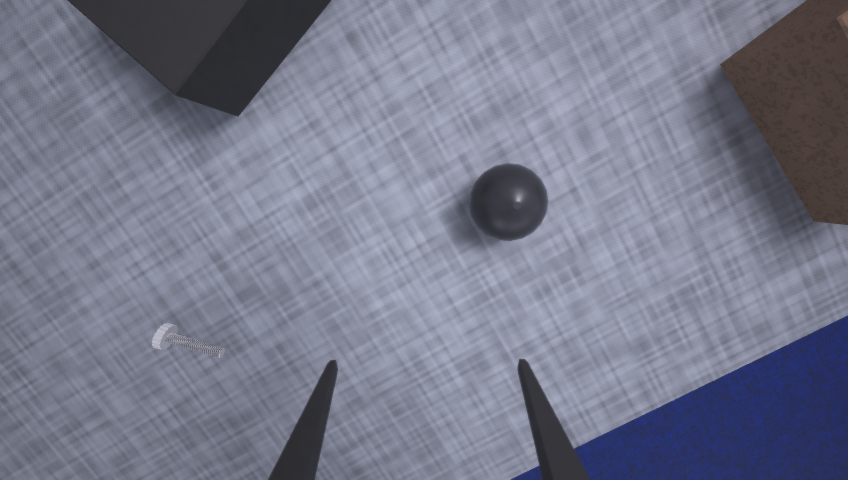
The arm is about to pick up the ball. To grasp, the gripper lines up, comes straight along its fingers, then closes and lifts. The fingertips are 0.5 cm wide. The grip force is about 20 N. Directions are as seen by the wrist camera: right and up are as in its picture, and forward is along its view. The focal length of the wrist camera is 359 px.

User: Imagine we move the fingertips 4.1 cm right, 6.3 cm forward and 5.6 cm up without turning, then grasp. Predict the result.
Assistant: It's held firmly, and lifts cleanly.

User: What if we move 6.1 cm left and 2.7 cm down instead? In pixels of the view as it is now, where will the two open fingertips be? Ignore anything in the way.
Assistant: [141, 452] and [321, 451]

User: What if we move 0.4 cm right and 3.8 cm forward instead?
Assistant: [369, 332] and [504, 331]

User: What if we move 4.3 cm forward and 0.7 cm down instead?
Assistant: [361, 344] and [491, 344]

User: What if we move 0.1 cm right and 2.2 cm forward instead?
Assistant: [353, 343] and [504, 343]

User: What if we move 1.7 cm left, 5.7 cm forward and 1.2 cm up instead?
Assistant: [330, 297] and [450, 296]

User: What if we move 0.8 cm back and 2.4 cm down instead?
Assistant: [329, 457] and [525, 457]
